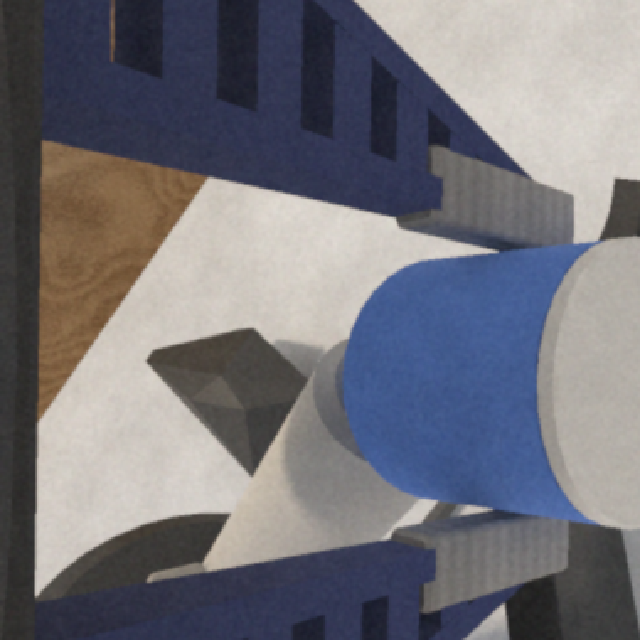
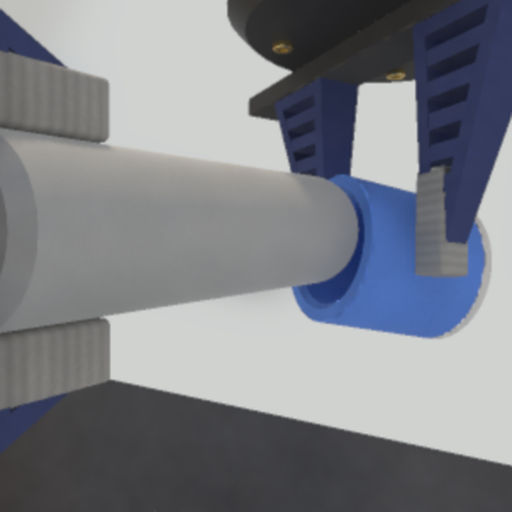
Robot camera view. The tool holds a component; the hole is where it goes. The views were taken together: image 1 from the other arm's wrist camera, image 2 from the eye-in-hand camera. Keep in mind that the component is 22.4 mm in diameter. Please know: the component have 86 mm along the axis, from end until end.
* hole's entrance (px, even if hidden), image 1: (451, 379)
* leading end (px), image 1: (407, 392)
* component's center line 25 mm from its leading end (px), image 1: (345, 473)
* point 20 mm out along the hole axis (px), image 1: (358, 377)
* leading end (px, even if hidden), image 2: (311, 229)
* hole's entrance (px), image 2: (326, 247)
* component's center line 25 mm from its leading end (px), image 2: (250, 229)
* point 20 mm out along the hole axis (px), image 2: (244, 231)
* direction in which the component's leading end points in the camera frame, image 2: [0.55, -0.01, 0.84]
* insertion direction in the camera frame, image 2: [0.90, 0.18, 0.39]
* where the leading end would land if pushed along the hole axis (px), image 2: (332, 234)
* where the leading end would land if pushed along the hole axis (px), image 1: (434, 393)
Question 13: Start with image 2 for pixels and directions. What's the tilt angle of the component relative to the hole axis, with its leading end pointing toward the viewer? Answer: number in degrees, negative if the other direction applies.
-34
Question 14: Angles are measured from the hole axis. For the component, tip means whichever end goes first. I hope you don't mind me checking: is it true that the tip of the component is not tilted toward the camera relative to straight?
Yes
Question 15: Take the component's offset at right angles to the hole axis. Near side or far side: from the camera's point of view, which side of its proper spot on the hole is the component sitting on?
Near side
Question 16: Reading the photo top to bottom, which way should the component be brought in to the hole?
Toward the bottom
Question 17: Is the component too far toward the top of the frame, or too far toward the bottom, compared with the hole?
Too far toward the top
